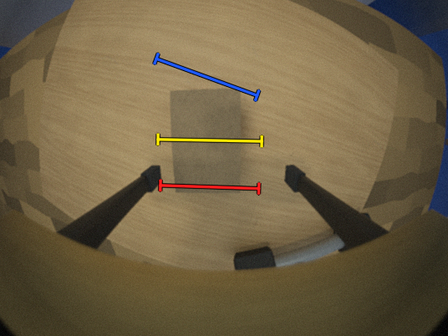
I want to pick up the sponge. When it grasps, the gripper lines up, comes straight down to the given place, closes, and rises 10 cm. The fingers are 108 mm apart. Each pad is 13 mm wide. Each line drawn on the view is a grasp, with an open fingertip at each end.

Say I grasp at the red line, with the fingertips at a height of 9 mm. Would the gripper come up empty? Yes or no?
No
